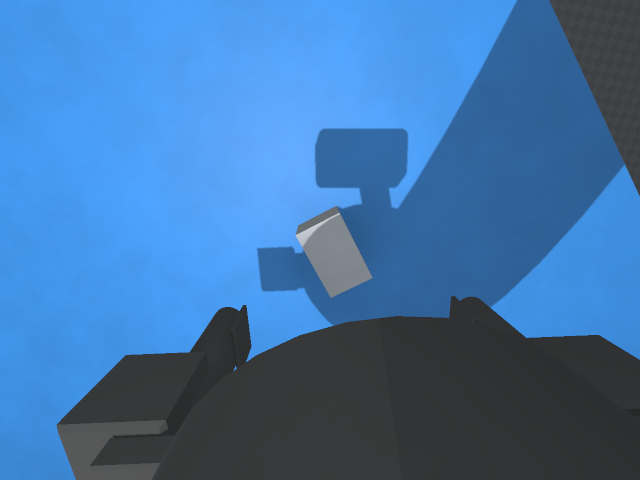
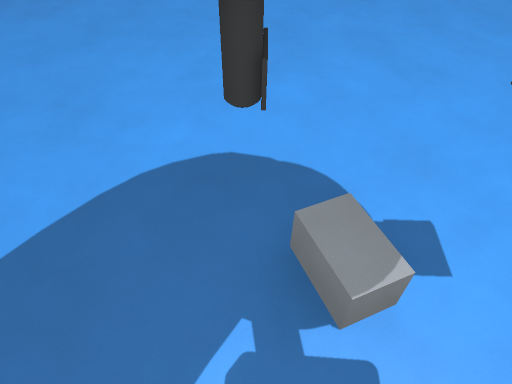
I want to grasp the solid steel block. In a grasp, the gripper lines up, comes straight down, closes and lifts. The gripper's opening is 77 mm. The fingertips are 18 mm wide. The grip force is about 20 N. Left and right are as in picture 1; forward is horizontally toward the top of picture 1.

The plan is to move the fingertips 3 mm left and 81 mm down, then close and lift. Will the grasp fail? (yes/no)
no

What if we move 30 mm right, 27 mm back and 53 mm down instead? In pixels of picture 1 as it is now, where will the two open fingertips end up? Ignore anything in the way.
(324, 314) and (453, 309)

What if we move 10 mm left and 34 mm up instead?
(183, 398) and (471, 385)
